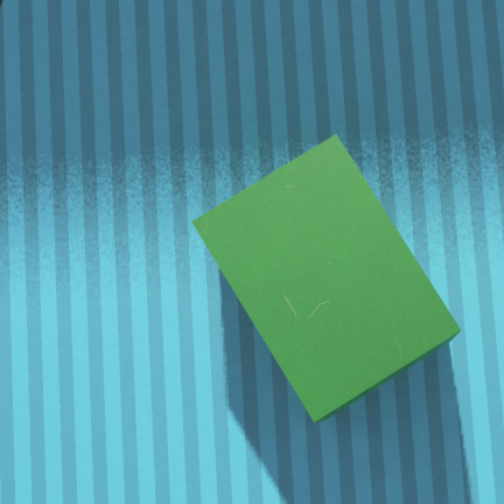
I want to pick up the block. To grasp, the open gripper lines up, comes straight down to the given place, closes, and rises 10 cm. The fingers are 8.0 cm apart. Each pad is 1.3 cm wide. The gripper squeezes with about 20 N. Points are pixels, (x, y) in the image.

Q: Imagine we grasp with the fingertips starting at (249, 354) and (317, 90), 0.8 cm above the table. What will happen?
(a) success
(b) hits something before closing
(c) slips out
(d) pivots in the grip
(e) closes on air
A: c
